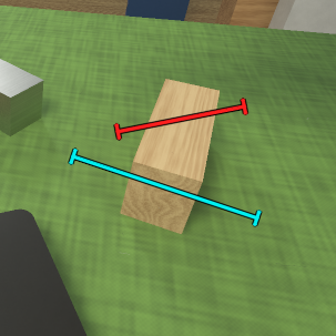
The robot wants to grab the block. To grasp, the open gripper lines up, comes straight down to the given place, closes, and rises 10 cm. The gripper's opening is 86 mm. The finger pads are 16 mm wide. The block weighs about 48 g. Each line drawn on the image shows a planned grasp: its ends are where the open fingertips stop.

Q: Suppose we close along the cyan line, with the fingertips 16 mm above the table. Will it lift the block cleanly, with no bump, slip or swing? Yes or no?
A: Yes
